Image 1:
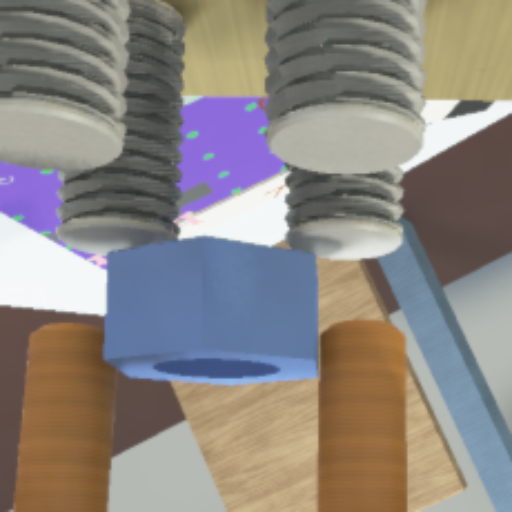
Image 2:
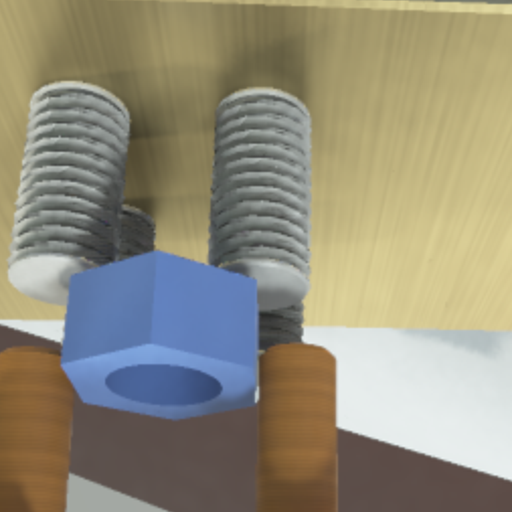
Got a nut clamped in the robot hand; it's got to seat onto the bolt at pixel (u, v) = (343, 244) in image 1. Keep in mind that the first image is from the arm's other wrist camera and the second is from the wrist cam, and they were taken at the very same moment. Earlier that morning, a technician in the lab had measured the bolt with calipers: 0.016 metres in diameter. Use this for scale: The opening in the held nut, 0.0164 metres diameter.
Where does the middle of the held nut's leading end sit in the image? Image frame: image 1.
(219, 267)

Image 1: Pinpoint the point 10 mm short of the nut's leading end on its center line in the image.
(218, 341)

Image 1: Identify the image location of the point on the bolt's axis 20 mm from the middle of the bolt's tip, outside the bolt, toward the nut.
(343, 395)

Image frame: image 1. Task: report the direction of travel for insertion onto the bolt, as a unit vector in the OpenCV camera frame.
[-0.01, -0.99, 0.14]

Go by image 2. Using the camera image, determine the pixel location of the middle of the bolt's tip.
(61, 284)

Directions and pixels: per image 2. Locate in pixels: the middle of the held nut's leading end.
(170, 299)

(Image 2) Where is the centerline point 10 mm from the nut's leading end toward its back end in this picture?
(165, 362)

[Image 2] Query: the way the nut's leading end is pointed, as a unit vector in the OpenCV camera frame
[0.00, -0.94, 0.35]

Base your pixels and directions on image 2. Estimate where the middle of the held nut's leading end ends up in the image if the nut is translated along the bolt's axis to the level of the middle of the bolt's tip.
(171, 282)

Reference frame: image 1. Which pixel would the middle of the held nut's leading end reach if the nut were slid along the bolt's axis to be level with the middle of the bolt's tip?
(219, 246)

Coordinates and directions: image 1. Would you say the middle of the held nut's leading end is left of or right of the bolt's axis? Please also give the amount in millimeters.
Left, 16.2 mm

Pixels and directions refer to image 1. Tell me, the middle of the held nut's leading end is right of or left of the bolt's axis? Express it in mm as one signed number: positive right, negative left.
-16.2

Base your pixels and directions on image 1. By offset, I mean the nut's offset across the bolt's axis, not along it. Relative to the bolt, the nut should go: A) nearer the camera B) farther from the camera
A

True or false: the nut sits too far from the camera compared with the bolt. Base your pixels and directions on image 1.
True
